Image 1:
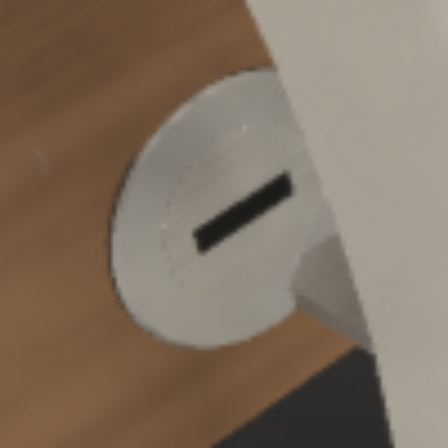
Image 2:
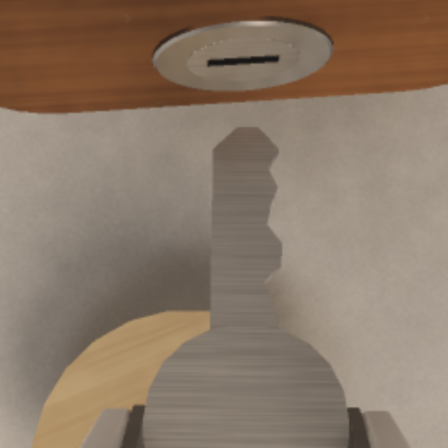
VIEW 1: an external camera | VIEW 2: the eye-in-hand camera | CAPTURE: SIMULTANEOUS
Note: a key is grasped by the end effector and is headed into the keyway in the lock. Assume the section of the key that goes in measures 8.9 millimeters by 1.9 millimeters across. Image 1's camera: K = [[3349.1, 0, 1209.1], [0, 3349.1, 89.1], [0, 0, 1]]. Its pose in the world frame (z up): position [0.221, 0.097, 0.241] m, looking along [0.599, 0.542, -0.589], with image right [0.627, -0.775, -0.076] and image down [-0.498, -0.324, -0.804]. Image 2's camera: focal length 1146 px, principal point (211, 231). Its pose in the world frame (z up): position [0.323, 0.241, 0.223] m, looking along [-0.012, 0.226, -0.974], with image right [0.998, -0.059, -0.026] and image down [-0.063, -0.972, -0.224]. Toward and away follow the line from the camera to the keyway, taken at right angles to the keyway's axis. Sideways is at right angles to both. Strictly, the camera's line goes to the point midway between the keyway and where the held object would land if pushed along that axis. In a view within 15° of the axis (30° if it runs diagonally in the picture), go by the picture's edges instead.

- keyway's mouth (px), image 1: (243, 212)
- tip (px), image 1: (319, 254)
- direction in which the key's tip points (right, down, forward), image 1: [-0.72, -0.30, 0.62]
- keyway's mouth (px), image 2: (243, 60)
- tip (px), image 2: (247, 129)
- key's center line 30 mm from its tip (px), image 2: (246, 360)
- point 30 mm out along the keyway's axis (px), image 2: (258, 286)
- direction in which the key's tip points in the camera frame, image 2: [0.02, -0.96, 0.29]
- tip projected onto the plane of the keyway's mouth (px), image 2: (243, 60)
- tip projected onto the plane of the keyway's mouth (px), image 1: (244, 212)
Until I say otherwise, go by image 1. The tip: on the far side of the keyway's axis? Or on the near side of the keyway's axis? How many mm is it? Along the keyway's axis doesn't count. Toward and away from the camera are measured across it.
0 mm
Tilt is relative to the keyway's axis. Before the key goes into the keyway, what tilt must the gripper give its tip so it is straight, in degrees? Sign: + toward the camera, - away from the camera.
+6°
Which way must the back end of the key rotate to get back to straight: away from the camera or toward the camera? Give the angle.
Away from the camera, 6°
